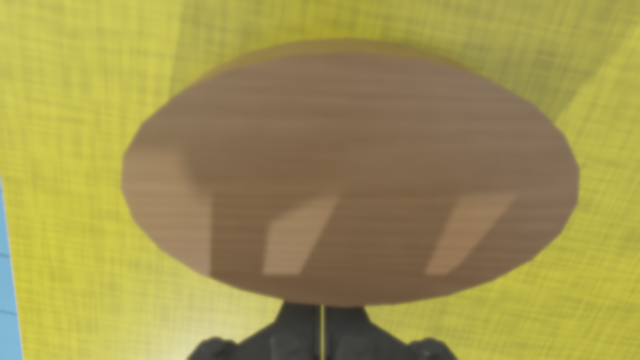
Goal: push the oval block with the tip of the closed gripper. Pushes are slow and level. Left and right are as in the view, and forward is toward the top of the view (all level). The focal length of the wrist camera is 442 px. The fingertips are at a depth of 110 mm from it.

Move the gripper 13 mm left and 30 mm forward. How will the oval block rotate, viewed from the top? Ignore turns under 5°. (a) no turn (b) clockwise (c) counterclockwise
b
